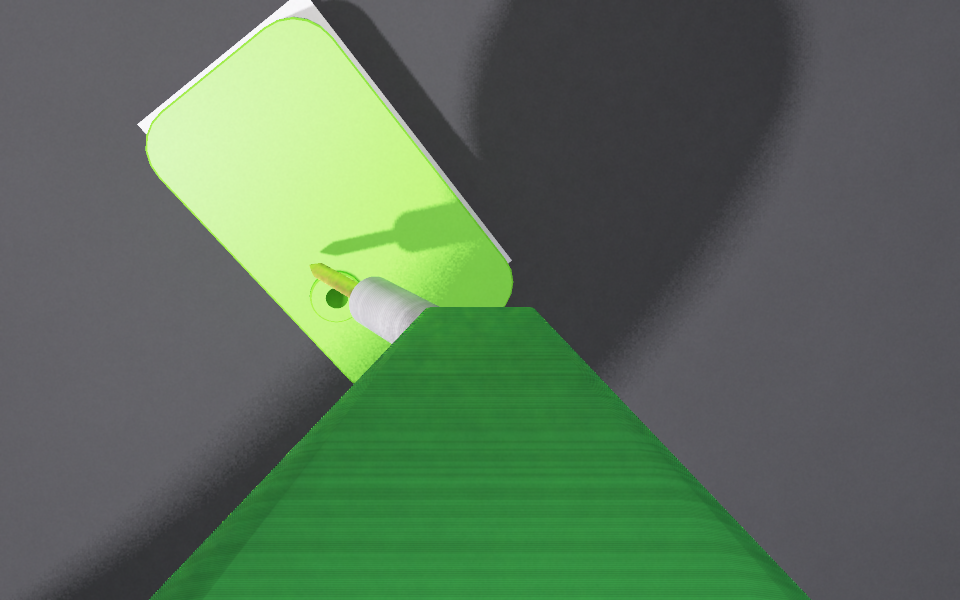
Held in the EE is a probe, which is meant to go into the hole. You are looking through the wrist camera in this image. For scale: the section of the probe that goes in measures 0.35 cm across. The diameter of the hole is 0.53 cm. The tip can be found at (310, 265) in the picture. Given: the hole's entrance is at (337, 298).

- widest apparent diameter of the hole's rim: 23 px
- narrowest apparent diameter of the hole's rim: 21 px
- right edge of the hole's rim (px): (348, 297)
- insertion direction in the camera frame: [-0.20, -0.32, 0.93]
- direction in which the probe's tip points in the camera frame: [-0.55, -0.25, 0.80]
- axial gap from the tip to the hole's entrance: 6.3 mm
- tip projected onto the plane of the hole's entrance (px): (310, 257)
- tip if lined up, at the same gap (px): (338, 306)
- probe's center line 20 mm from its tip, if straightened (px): (311, 293)
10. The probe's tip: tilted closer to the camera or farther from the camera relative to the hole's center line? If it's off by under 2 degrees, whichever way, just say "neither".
neither
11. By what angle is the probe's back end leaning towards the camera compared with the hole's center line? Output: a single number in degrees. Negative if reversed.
+1
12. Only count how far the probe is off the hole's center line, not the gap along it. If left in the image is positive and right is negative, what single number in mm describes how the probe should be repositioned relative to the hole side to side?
-5.5 mm
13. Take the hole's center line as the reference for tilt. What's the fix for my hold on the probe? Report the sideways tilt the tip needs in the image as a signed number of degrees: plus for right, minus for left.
22°
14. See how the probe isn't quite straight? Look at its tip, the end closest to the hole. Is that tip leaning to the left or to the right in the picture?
Left
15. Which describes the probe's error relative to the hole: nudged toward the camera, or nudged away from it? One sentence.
It's nudged toward the camera.
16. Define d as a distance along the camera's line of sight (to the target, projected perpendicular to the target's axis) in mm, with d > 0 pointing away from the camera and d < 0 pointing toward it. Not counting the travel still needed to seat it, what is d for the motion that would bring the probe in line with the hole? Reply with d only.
10.3
